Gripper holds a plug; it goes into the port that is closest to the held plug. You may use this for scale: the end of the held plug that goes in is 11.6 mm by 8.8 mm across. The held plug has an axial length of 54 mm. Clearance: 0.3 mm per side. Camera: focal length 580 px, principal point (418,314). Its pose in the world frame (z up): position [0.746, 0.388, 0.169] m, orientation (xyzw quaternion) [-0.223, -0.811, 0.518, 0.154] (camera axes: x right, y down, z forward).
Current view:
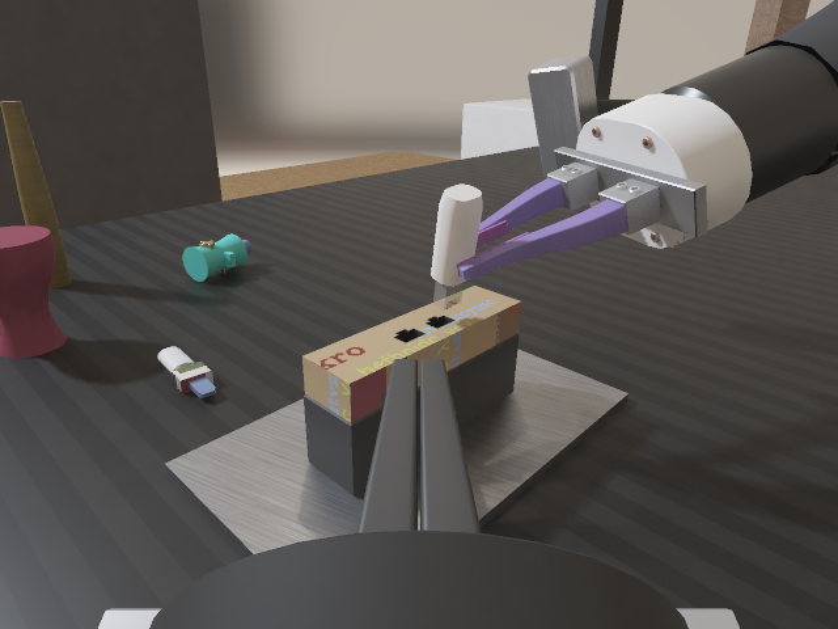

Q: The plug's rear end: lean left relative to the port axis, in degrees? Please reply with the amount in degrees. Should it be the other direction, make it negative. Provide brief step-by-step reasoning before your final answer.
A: Leading end at (447,303)
50 mm back along its center line: (461,202)
If it were straight, that would be at (451,192)
The difference has a component of 9.8 px right
At about 2.48 px/mm, that's 9.8 / 2.48 = 4.0 mm
Its rear end leans asin(4.0 / 50) = 5° that way, so its leading end points left
Final answer: -5
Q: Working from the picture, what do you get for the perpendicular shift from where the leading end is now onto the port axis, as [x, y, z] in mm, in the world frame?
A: [4.0, 1.0, 0.0]
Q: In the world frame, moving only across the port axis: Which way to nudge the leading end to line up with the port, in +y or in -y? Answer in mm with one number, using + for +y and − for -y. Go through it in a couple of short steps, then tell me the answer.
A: Move right ≈ -2.7 mm, along [-0.82, 0.57, 0.00]
Move away from the camera ≈ -3.1 mm, along [-0.57, -0.82, 0.00]
y: -2.7 × 0.57 + -3.1 × -0.82 = 1.0 mm
Final answer: +1.0
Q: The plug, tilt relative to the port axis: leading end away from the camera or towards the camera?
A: Away
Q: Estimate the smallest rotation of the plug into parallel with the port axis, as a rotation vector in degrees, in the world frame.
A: [13, -4, 0]
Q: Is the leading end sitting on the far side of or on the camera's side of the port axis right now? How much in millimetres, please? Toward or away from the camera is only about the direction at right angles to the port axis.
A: 3.1 mm to the far side
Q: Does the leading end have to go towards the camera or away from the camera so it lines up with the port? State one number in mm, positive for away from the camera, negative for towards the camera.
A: -3.1
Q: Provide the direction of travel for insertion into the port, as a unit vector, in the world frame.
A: [0.00, 0.00, -1.00]
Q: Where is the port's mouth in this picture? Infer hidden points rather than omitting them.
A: (440,321)
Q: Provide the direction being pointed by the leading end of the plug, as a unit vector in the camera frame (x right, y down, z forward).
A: [-0.08, 0.79, 0.61]
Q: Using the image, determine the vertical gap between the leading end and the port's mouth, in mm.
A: 7.9
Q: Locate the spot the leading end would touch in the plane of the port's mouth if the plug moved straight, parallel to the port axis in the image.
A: (446,319)
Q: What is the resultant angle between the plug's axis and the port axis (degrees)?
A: 14
